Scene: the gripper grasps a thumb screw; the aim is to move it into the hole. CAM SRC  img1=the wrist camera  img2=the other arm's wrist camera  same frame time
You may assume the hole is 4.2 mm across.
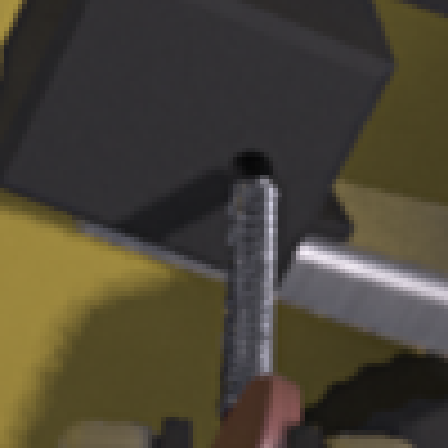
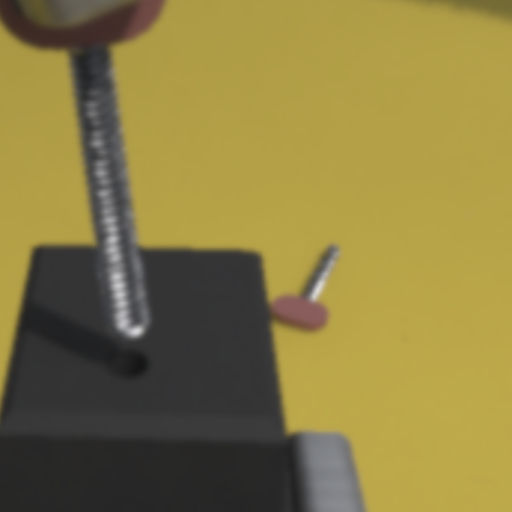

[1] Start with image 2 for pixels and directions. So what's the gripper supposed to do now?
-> Tilt the thumb screw's back end 8 deg right and 3 deg to the near side, pivoting on its leading end. Then guide it straight in.
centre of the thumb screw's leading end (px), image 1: (254, 194)
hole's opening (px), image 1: (250, 170)
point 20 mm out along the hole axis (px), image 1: (270, 294)
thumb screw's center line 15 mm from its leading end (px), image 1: (248, 306)
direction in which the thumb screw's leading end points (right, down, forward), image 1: [0.02, -0.38, 0.93]
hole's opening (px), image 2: (126, 363)
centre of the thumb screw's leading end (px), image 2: (128, 326)
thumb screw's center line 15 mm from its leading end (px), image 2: (107, 177)
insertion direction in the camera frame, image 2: [-0.03, 0.94, 0.33]
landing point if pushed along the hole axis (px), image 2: (127, 363)
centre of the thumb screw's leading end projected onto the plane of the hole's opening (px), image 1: (250, 171)
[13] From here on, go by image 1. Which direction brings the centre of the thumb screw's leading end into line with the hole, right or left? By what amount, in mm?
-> 0 mm
